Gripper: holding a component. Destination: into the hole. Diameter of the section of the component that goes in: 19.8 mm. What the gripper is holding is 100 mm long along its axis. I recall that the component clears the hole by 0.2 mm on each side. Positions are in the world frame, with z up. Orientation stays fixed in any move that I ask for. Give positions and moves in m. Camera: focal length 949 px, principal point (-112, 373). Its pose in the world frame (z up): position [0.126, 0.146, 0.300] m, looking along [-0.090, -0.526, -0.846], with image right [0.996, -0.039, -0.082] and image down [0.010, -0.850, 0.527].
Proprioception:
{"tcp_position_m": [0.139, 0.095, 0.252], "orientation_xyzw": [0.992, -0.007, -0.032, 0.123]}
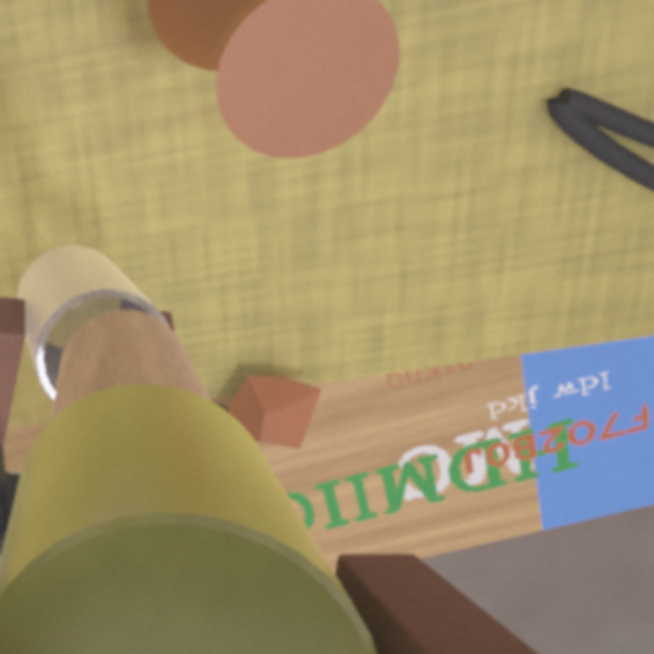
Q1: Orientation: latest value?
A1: [0.992, -0.007, -0.032, 0.123]
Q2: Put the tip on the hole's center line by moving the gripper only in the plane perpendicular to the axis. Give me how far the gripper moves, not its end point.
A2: [-0.002, 0.000, 0.000]
